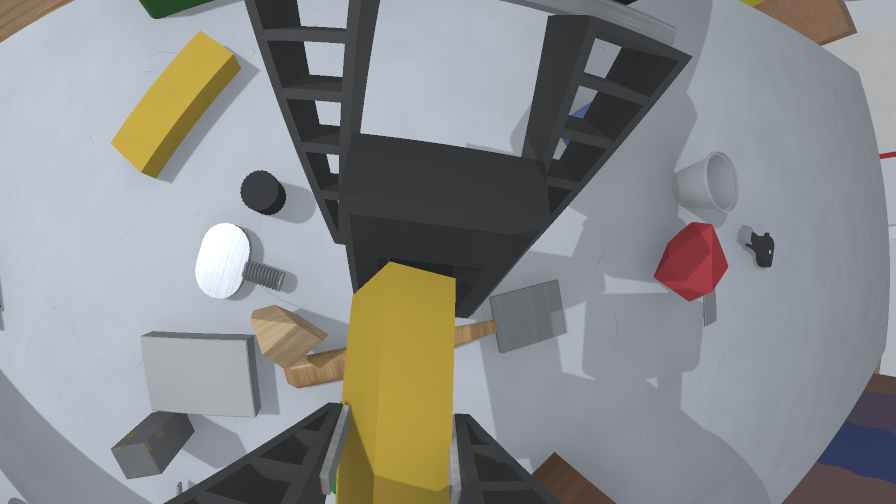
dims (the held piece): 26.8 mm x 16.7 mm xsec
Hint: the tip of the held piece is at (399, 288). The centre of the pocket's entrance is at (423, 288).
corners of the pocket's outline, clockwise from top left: (386, 261), (474, 271), (451, 308), (384, 301)
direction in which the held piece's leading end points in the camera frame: [0.03, -0.89, 0.46]
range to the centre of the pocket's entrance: 10.1 cm
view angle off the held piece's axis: 69°
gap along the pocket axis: 1 mm
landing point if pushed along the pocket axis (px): (400, 282)

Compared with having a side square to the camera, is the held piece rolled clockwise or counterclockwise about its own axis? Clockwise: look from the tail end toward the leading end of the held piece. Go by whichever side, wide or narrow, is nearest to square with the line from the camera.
clockwise

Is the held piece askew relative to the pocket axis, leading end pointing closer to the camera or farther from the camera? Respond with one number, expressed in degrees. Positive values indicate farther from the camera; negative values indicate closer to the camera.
1

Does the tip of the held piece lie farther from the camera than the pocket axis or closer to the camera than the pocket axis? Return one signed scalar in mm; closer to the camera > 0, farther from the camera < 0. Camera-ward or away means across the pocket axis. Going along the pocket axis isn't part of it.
3

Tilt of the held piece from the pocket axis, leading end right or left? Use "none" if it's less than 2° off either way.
none

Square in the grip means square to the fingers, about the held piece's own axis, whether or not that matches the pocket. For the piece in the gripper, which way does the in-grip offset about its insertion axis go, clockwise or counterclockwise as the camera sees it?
clockwise

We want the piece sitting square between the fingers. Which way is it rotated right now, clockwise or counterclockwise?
Right now it's rotated clockwise, by 26°.

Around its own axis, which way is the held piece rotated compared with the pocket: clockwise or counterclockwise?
clockwise

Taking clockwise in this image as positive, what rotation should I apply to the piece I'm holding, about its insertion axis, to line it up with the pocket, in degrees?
-21°
